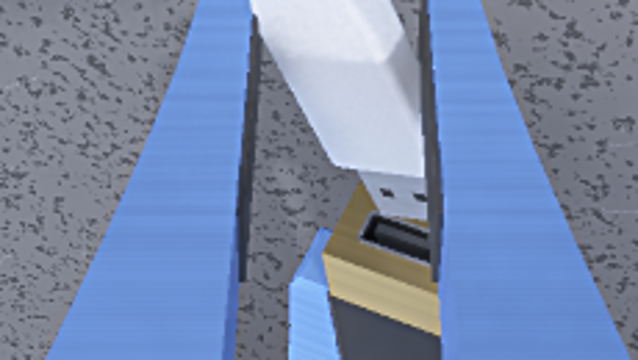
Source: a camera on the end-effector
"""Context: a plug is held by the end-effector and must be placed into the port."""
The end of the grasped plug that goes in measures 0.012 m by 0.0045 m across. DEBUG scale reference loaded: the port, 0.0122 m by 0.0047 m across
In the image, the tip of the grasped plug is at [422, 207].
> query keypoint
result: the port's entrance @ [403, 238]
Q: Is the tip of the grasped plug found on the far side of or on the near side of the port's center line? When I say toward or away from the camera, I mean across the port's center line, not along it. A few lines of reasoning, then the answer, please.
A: Tip at [422, 207], port at [403, 238]
Gap along the axis ≈ 11.8 mm
Pushed straight in, it lands at [426, 249]
Its miss has a component of 12.9 px to the near side
Scale that way ≈ 5.91 px/mm
Offset = 12.9 / 5.91 = 2.2 mm
Final answer: near side

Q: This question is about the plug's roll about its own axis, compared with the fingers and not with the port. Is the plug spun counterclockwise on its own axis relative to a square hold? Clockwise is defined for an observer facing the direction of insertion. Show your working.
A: Across its tip, its midline runs from [386, 202] to [460, 212]
Square in the fingers, that would run from [383, 217] to [462, 197]
So it's rolled about 26° clockwise
Final answer: no

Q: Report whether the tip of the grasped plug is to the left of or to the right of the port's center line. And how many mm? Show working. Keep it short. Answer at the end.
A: Tip at [422, 207], port at [403, 238]
Gap along the axis ≈ 11.8 mm
Pushed straight in, it lands at [426, 249]
Its miss has a component of 22.1 px right
Scale that way ≈ 6.71 px/mm
Offset = 22.1 / 6.71 = 3.3 mm
Final answer: right, 3.3 mm

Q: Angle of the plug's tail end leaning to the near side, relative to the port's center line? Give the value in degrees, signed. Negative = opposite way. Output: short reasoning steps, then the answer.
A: Tip at [422, 207]
30 mm back along its center line: [349, 66]
If it were straight, that would be at [410, 83]
The difference has a component of 30.3 px to the far side
At about 6.24 px/mm, that's 30.3 / 6.24 = 4.9 mm
Its tail end leans asin(4.9 / 30) = 9° that way, so its tip points to the near side
Final answer: -9

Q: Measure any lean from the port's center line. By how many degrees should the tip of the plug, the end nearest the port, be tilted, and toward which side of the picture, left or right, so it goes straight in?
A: 15° to the left

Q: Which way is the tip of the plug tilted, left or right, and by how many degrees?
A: Right, 15 degrees

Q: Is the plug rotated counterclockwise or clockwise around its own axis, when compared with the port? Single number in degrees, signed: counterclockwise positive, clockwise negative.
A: +2

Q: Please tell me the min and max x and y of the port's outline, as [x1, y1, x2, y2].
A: [360, 213, 447, 265]

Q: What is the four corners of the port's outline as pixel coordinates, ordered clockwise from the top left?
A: [373, 213], [447, 239], [435, 265], [360, 238]

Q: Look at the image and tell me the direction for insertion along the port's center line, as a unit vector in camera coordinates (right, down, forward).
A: [0.06, 0.66, 0.75]

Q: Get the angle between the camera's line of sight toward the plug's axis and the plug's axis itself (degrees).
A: 43°

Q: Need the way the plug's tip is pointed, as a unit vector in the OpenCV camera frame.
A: [0.33, 0.72, 0.61]

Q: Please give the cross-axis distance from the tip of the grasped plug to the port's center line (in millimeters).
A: 3.9 mm
